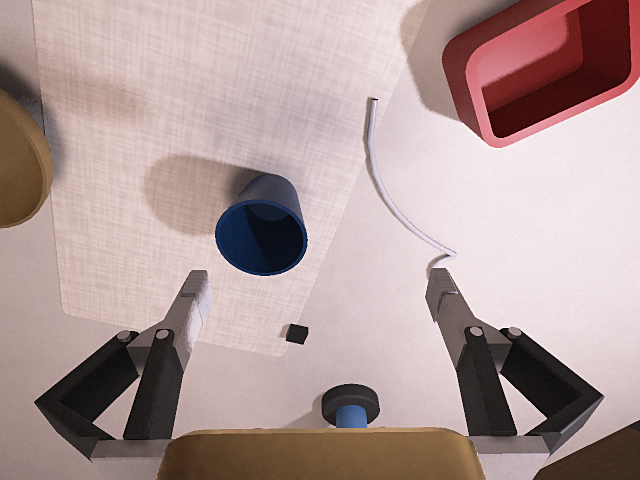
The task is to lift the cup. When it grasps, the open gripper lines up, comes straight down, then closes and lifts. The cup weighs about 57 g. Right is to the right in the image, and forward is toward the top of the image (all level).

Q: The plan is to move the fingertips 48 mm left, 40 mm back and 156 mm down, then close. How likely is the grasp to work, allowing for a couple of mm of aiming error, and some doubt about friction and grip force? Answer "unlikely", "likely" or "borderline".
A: likely

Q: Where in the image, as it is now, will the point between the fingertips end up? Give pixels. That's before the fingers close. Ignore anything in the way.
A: (266, 205)

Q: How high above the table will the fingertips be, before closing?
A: 37 mm

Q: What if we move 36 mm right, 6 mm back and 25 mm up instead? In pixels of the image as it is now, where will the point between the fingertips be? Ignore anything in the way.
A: (398, 330)

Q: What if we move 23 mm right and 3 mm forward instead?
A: (365, 279)
